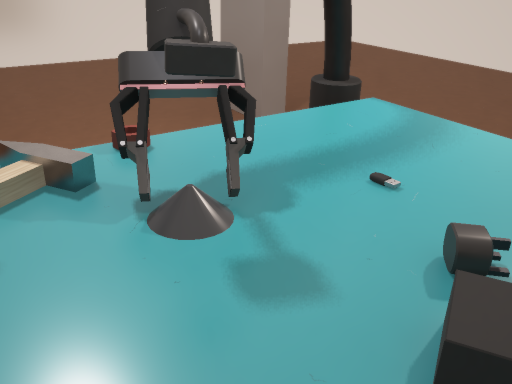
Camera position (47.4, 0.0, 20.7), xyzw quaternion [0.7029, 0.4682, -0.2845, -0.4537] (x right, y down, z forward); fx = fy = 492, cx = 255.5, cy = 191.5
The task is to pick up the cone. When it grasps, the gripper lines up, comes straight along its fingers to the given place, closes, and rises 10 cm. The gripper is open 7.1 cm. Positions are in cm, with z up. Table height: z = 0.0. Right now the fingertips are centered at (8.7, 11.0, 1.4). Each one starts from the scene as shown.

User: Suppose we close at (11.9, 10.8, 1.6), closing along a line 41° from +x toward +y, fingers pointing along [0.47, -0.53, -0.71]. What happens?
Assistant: A finger hits the cone on the way in.

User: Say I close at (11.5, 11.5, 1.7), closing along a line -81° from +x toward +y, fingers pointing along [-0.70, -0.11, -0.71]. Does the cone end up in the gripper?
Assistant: No.
